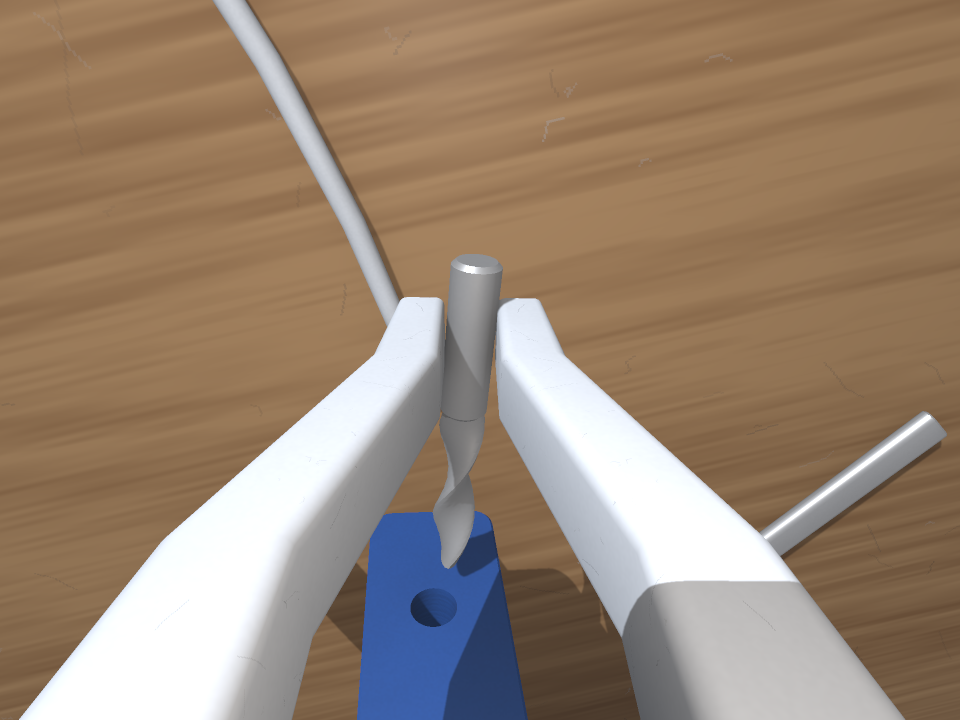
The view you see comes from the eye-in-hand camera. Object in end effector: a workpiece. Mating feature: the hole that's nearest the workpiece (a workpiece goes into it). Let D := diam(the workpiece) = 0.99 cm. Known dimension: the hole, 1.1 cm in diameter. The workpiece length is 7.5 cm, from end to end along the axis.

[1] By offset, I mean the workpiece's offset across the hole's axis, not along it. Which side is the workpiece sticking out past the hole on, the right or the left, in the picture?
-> right

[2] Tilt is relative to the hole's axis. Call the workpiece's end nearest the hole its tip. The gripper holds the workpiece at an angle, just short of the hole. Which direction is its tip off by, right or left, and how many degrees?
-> Left, 2.3 degrees

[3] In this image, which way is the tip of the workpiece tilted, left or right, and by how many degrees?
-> Left, 2.3 degrees

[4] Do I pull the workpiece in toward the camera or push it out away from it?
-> Pull it in toward the camera, 9.6 mm.

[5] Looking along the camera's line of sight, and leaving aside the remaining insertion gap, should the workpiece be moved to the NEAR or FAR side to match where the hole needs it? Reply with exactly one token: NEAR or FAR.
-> NEAR

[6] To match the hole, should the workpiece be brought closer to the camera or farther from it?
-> Closer
